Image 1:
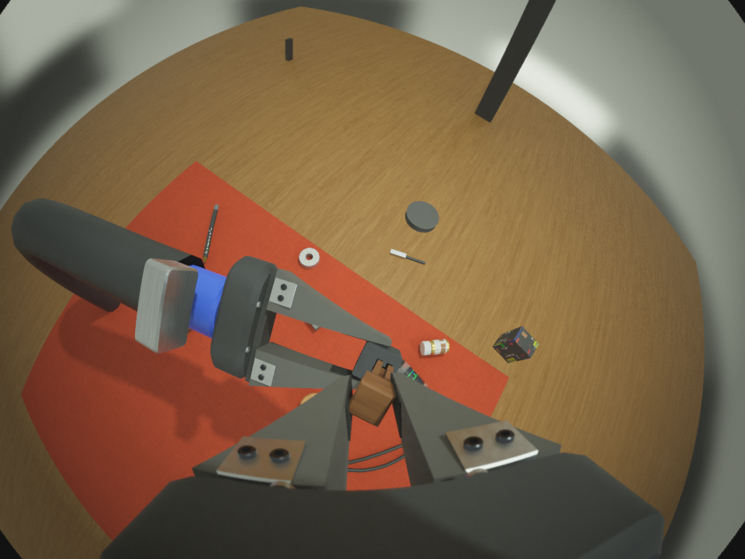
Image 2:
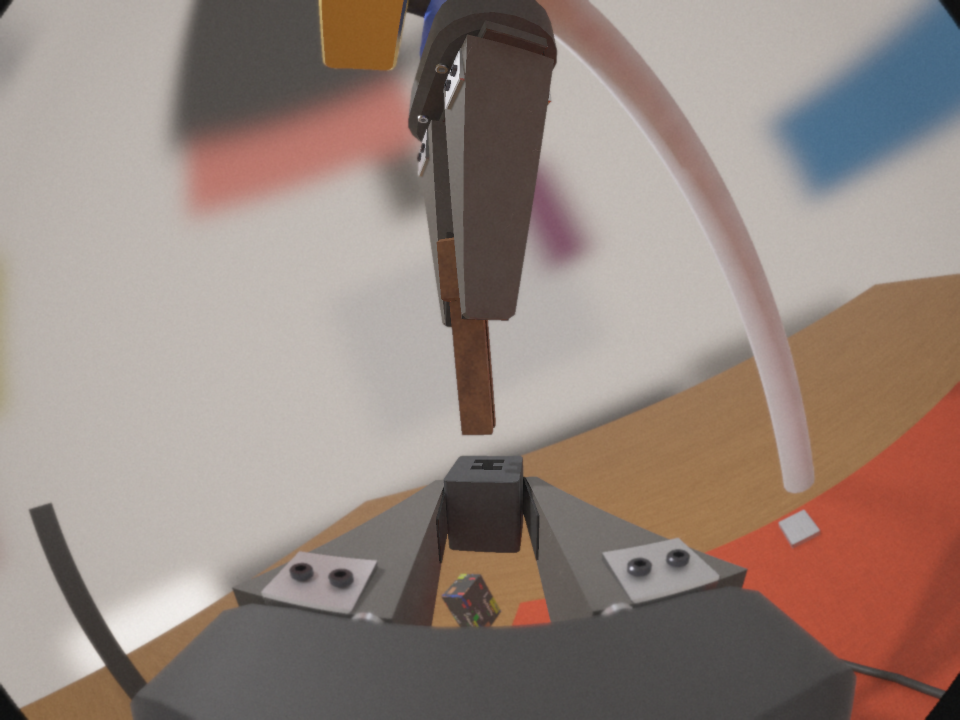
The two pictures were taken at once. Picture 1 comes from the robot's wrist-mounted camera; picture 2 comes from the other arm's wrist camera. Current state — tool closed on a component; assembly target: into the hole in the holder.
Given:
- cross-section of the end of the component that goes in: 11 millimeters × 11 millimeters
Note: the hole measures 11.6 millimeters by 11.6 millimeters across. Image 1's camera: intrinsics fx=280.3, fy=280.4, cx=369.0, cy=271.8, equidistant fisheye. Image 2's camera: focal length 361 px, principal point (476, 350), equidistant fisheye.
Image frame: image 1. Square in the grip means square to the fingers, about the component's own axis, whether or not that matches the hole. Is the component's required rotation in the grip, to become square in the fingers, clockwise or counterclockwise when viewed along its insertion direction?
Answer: Counterclockwise
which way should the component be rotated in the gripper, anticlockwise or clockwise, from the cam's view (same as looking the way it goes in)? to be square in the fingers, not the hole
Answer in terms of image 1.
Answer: anticlockwise
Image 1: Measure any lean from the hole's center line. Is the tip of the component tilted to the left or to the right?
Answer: The tip is tilted to the right.
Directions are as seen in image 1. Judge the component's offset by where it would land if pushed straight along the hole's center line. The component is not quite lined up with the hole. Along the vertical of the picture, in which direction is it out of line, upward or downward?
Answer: Upward
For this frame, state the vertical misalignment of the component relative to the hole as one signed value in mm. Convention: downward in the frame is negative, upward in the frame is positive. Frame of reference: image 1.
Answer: +3 mm
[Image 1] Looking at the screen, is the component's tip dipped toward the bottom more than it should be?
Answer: Yes
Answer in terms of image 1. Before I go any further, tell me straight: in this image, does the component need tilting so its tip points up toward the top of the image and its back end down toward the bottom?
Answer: Yes
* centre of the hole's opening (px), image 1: (381, 369)
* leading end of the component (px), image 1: (382, 370)
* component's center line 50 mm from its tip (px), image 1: (374, 392)
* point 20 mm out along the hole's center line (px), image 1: (381, 377)
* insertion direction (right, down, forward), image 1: [0.05, 0.08, 1.00]
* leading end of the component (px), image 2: (479, 430)
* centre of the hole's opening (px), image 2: (487, 464)
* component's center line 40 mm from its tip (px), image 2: (470, 321)
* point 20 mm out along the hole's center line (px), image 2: (485, 413)
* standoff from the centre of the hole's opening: 14 mm
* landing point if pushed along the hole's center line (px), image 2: (481, 464)
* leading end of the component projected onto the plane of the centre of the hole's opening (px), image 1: (382, 365)
